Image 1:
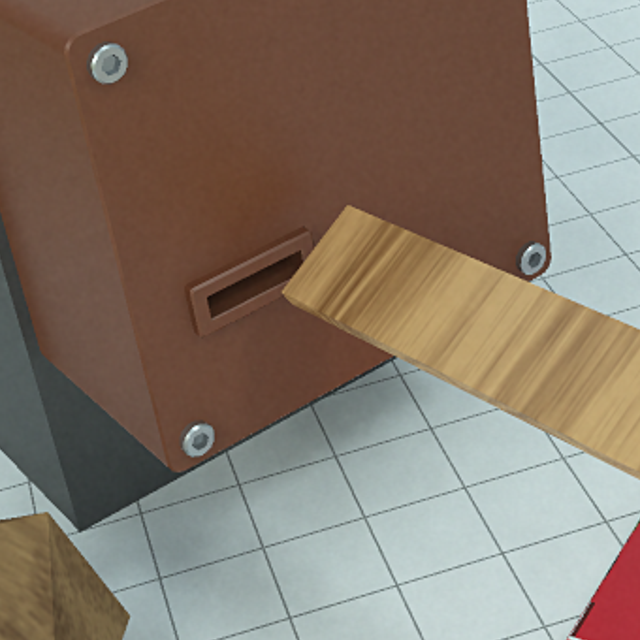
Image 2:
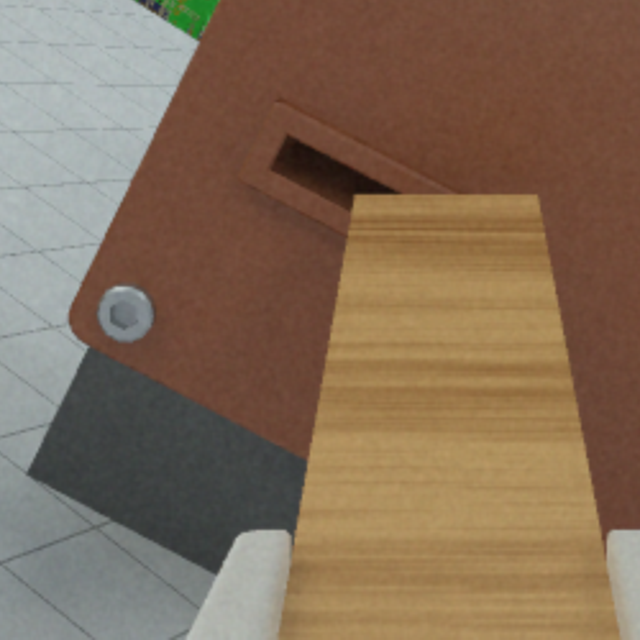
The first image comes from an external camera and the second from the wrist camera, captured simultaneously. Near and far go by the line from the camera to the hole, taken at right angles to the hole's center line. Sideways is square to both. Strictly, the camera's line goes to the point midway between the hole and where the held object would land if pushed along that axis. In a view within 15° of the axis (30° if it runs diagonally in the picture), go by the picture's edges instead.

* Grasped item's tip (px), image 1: (318, 253)
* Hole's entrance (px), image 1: (257, 284)
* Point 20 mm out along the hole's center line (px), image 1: (332, 335)
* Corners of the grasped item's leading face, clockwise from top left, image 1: (346, 204), (356, 217), (291, 303), (280, 291)
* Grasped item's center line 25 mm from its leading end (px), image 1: (435, 308)
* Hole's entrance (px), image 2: (357, 194)
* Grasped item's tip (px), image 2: (446, 211)
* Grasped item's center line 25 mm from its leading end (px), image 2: (446, 298)
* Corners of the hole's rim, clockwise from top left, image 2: (286, 135), (446, 218), (428, 253), (268, 170)
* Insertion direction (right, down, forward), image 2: [0.10, -0.13, 0.99]
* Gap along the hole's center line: 5.9 mm
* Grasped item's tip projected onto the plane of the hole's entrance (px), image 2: (452, 197)
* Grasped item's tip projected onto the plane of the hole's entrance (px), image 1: (297, 240)
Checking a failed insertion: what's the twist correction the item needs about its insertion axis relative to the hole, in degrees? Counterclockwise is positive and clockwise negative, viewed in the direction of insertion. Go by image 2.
-27°
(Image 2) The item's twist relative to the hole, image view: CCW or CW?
CCW
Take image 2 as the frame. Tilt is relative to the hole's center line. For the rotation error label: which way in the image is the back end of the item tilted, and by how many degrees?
Right, 6°
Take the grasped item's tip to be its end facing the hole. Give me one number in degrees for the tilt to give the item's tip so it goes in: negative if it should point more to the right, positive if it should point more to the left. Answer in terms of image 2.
-6°
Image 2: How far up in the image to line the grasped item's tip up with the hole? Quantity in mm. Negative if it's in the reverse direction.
+0.1
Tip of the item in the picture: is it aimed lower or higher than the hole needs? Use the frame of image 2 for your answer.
higher
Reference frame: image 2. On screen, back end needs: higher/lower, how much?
Higher, 3°
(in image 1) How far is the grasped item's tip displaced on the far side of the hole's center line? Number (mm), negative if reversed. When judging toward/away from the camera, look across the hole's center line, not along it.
+1.9
